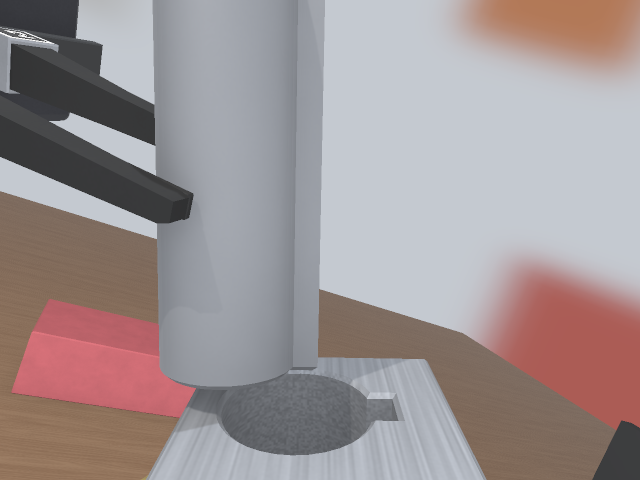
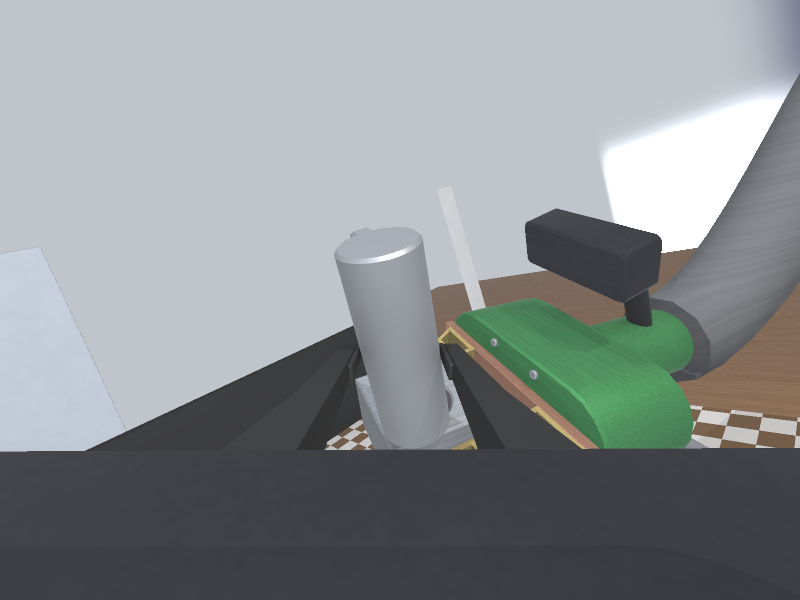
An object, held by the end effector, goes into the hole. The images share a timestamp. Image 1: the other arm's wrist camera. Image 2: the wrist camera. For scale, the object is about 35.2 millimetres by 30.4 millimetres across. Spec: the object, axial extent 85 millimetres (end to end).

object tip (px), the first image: [229, 364]
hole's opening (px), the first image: [297, 404]
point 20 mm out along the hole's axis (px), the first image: [297, 313]
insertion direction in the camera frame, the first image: [-0.01, 0.98, 0.20]
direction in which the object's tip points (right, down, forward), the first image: [-0.02, 0.99, 0.11]
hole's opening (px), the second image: [419, 399]
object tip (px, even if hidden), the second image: [415, 421]
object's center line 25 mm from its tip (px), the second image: [406, 378]
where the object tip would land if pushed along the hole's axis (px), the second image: [416, 428]
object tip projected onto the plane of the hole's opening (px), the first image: [230, 381]
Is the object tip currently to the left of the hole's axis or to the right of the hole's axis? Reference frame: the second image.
left
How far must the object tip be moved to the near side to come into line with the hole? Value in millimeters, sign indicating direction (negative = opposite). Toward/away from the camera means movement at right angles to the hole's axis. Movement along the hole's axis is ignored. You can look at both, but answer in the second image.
-18
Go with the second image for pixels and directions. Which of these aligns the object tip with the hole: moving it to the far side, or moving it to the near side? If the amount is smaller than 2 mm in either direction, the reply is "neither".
far side
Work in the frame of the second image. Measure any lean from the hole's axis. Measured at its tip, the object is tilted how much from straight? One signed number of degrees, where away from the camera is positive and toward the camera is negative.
+2°
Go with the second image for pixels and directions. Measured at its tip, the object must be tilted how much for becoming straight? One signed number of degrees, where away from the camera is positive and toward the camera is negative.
-2°
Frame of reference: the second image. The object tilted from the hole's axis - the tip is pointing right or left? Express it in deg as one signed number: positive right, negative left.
5
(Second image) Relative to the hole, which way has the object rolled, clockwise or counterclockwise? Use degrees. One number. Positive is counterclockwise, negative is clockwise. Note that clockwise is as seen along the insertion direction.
1
